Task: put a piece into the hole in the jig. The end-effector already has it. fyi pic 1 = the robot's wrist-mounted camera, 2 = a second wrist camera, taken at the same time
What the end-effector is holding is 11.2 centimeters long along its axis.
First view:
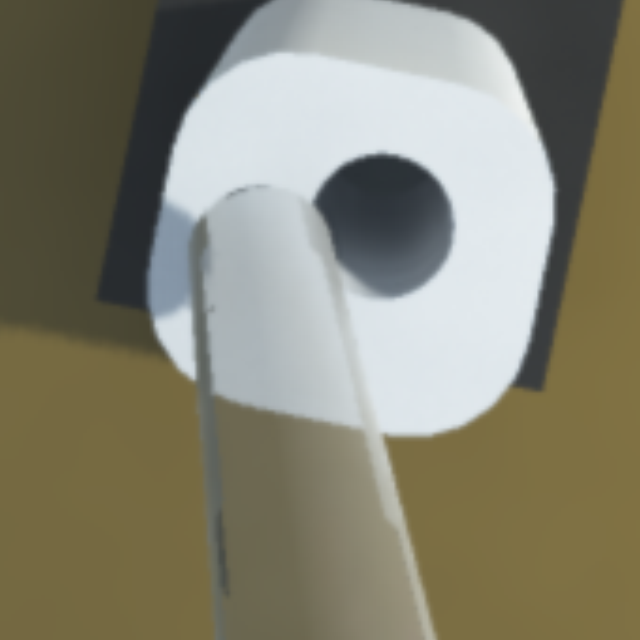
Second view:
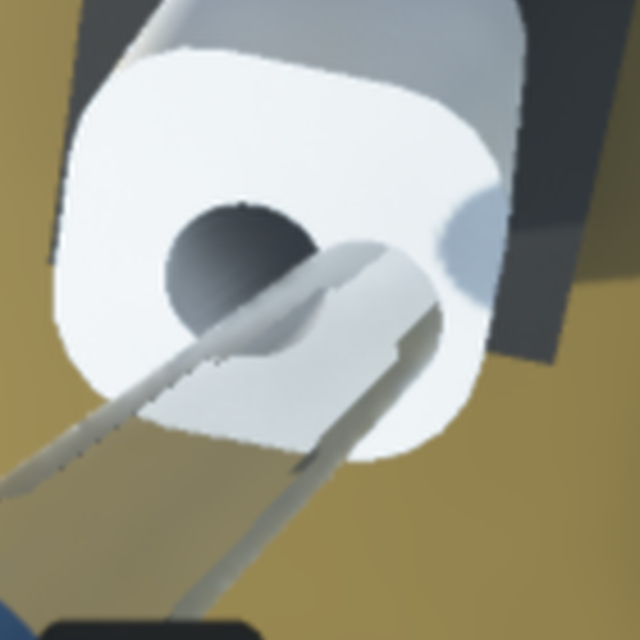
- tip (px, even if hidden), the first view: (259, 250)
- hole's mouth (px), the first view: (381, 226)
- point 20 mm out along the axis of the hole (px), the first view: (379, 276)
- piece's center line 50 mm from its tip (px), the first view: (304, 521)
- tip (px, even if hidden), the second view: (367, 316)
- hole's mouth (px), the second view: (246, 280)
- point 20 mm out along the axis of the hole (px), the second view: (214, 362)
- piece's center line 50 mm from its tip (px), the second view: (198, 466)
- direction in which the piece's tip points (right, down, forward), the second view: [0.13, -0.27, 0.95]
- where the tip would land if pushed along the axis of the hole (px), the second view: (376, 280)
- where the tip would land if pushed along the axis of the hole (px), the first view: (265, 227)
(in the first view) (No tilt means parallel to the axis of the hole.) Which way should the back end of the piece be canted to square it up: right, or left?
It should be canted left.
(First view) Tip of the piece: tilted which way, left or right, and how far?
8° to the left
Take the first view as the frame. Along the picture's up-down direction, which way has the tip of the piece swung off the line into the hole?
Upward
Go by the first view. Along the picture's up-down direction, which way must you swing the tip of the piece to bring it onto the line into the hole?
Downward
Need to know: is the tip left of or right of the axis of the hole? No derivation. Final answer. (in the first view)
left
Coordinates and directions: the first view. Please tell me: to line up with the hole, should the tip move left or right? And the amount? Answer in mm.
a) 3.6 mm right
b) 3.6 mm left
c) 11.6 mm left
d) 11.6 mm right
d
